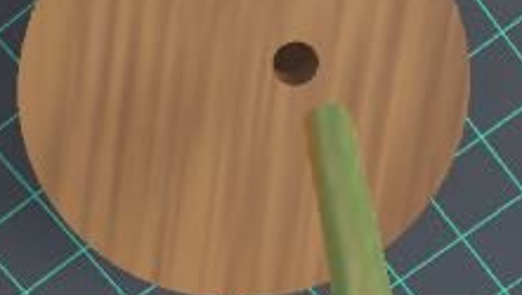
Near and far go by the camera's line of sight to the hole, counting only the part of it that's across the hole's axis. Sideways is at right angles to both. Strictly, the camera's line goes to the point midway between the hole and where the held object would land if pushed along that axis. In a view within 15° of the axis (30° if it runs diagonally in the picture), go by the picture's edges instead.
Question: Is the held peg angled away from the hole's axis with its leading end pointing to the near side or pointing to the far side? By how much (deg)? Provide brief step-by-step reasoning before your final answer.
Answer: Leading end at (327, 121)
20 mm back along its center line: (350, 234)
If it were straight, that would be at (360, 179)
The difference has a component of 50.4 px to the far side
At about 7.56 px/mm, that's 50.4 / 7.56 = 6.7 mm
Its rear end leans asin(6.7 / 20) = 20° that way, so its leading end points to the near side
Answer: Near side, 20 deg
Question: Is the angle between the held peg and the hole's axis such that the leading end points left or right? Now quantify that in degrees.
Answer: Right, 13 deg
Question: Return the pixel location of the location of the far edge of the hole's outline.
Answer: (306, 82)
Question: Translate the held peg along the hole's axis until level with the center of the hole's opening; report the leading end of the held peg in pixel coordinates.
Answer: (294, 63)
